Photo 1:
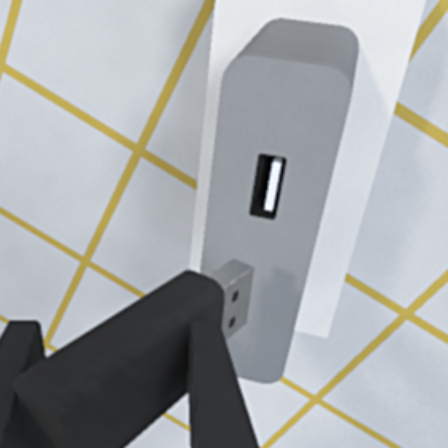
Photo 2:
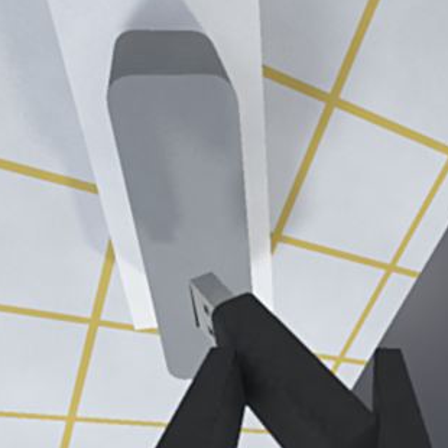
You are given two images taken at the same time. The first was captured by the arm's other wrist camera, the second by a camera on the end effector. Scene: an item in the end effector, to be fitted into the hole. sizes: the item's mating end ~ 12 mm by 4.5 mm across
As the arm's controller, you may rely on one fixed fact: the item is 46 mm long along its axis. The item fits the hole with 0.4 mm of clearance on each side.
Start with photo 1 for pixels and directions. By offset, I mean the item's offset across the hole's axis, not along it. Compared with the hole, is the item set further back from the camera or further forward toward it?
Further back
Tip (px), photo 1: [240, 291]
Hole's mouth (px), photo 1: [267, 187]
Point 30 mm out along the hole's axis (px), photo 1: [234, 270]
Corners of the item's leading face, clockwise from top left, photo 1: [233, 257], [255, 266], [247, 323], [226, 314]
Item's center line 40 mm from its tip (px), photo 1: [76, 413]
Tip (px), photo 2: [205, 300]
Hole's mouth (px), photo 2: [205, 304]
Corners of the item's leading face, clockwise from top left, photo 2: [188, 279], [211, 270], [220, 318], [199, 327]
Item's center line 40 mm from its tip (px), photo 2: [332, 441]
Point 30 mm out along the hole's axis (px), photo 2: [220, 399]
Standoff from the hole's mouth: 16.1 mm
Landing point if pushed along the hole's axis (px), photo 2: [198, 255]
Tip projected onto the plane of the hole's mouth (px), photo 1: [256, 247]
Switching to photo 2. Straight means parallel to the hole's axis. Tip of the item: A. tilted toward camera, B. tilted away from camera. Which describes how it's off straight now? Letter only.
A
